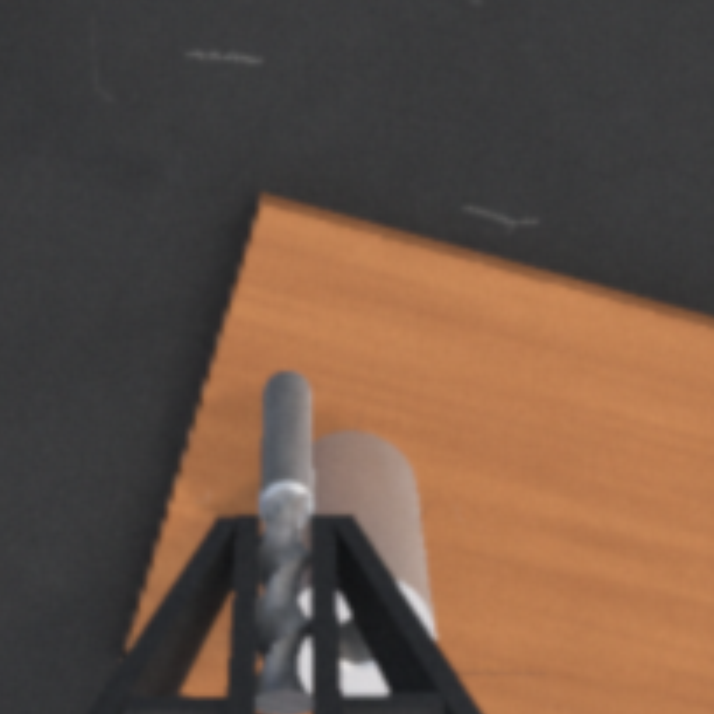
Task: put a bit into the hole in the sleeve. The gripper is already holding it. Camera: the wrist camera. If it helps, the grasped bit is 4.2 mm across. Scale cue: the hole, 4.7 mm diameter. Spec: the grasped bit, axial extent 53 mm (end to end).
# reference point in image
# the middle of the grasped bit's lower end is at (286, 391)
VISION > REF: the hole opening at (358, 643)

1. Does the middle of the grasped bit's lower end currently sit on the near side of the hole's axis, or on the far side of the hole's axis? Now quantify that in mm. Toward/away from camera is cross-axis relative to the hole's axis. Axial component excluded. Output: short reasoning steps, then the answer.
Leading end at (286, 391), hole at (358, 643)
Gap along the axis ≈ 6.2 mm
Pushed straight in, it lands at (287, 365)
Its miss has a component of 281.0 px to the near side
Scale that way ≈ 10.41 px/mm
Offset = 281.0 / 10.41 = 27.0 mm
=> 27.0 mm to the near side
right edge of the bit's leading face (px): (305, 390)
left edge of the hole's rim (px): (332, 644)
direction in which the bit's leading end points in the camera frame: [-0.05, -0.15, 0.99]
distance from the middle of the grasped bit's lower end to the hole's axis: 27.6 mm
